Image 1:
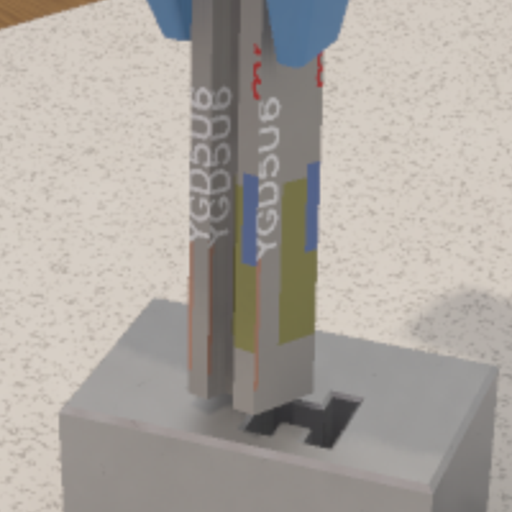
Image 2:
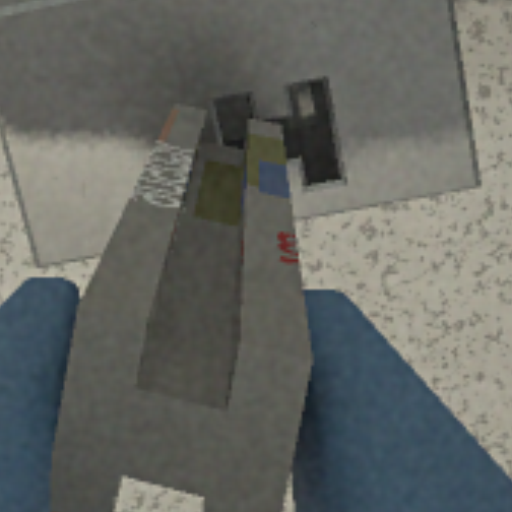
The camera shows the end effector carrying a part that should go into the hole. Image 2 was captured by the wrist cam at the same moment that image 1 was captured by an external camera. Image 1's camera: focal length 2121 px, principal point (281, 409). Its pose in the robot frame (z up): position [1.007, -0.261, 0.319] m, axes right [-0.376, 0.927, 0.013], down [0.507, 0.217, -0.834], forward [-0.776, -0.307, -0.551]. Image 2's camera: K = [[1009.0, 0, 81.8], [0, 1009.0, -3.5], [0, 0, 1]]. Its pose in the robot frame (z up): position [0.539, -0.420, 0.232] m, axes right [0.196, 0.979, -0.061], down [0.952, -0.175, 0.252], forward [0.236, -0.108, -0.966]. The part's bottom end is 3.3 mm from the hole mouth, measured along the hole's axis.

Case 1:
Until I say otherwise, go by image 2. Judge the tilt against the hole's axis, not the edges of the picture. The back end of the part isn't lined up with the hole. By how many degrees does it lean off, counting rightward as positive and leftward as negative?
-3°

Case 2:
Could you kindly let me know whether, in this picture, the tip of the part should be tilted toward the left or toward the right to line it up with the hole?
The tip should be tilted toward the left.

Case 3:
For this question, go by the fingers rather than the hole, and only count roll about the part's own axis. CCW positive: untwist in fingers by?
+9°

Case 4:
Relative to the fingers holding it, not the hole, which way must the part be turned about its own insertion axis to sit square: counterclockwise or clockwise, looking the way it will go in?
Counterclockwise

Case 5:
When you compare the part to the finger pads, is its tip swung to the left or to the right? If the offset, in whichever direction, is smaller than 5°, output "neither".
neither

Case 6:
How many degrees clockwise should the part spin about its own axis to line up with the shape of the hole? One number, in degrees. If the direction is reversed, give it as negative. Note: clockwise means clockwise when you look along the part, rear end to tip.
-22

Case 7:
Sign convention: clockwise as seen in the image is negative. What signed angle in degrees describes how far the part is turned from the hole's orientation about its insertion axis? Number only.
-22

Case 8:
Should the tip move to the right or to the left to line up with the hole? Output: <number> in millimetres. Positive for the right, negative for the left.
+12.6

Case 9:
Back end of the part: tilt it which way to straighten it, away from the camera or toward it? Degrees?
Away from the camera, 12°

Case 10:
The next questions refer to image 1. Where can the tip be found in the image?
(250, 392)

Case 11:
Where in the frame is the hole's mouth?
(301, 413)

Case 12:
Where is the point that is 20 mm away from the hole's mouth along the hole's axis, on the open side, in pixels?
(303, 340)

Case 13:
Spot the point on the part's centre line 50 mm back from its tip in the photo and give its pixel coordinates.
(254, 185)

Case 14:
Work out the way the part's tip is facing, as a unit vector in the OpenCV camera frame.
[-0.03, 0.93, 0.36]

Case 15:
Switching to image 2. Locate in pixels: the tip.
(218, 165)

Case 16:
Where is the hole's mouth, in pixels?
(278, 142)

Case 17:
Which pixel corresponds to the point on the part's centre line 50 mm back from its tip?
(205, 241)

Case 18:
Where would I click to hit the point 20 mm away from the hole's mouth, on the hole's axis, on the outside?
(292, 186)

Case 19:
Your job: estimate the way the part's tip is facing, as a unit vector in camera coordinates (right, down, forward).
[0.17, -0.06, 0.98]

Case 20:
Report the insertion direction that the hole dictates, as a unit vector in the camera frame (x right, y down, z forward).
[0.06, -0.25, 0.97]

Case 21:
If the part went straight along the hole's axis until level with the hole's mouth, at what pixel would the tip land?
(216, 158)

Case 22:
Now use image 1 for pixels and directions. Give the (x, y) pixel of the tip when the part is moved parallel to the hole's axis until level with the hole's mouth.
(250, 404)
